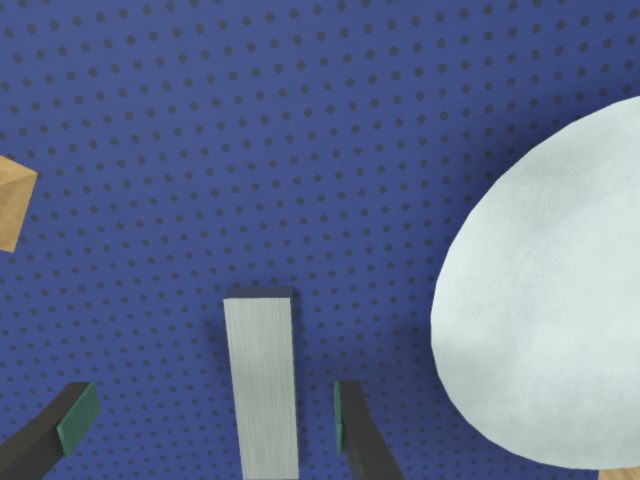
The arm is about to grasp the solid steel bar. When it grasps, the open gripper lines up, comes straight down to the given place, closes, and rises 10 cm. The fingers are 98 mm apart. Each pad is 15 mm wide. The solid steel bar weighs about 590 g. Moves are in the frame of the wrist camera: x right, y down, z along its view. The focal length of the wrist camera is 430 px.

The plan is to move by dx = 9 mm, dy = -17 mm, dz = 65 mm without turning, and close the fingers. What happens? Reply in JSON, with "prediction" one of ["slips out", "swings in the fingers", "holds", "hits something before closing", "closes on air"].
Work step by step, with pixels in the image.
Open fingertips: [173, 325] and [347, 323]
Their height above the table: 18 mm
Way in: clear.
Between the pads: nothing. They close 4 mm short of it.
Answer: {"prediction": "closes on air"}

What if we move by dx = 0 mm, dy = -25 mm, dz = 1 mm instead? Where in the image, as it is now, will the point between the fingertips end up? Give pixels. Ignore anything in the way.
[216, 335]

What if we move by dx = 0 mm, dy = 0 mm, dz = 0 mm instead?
[217, 395]
